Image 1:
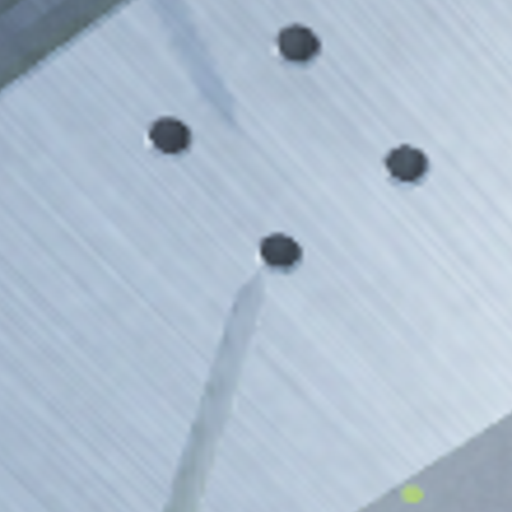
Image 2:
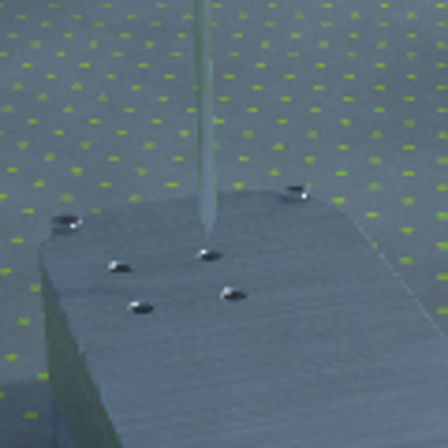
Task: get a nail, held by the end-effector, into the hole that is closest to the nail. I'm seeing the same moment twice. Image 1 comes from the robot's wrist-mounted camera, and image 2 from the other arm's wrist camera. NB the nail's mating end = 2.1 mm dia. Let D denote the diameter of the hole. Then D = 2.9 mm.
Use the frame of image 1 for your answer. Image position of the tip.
(259, 271)

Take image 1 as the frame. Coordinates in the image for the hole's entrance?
(278, 254)

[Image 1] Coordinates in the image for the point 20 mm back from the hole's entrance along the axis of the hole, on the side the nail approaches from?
(226, 425)

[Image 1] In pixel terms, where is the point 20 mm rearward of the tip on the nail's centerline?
(200, 454)

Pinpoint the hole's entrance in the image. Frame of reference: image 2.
(234, 294)

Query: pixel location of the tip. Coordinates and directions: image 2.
(209, 236)

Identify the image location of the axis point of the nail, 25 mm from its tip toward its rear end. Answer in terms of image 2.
(202, 47)

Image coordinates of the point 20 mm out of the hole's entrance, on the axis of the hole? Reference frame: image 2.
(231, 147)

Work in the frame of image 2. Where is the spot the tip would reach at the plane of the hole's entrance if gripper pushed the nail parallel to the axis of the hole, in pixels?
(210, 289)

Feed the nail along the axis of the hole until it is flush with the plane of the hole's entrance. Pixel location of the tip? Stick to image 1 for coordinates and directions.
(277, 214)

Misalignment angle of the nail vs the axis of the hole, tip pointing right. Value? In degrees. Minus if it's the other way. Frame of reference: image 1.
0

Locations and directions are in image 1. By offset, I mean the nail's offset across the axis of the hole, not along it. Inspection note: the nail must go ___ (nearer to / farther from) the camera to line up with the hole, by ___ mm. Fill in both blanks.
Farther from, 3 mm

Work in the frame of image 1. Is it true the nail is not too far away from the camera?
Yes

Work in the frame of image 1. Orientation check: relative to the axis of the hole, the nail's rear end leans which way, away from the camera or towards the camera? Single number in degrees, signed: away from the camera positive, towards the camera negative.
0
